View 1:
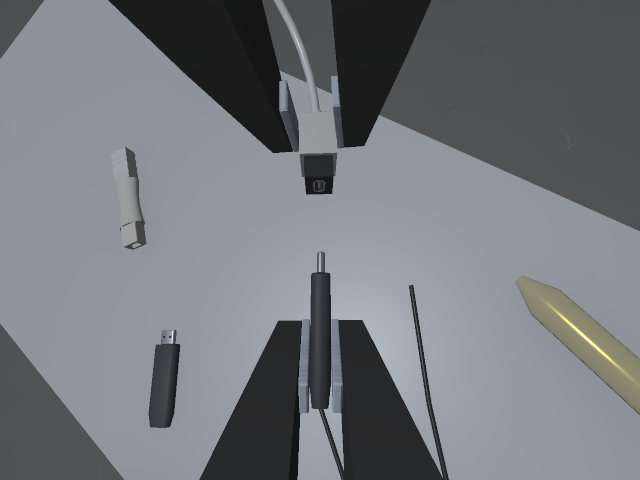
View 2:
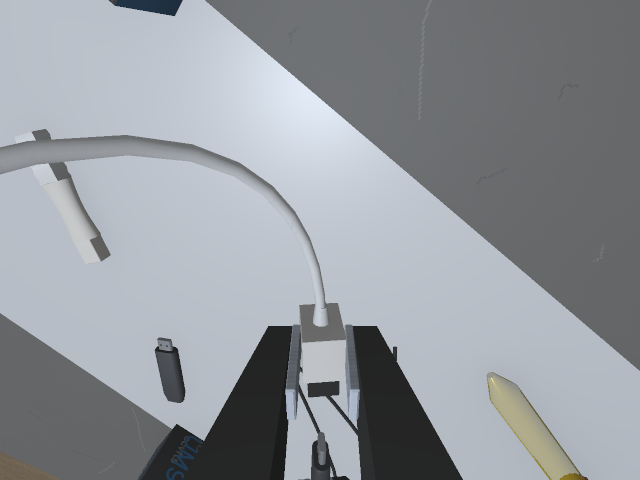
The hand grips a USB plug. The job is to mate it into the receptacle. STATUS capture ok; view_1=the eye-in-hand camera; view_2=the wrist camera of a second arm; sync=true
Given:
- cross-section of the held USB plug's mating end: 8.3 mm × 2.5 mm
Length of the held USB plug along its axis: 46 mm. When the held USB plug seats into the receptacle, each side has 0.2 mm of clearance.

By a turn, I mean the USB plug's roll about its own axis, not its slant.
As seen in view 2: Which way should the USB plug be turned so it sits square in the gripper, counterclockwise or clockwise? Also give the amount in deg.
0 degrees
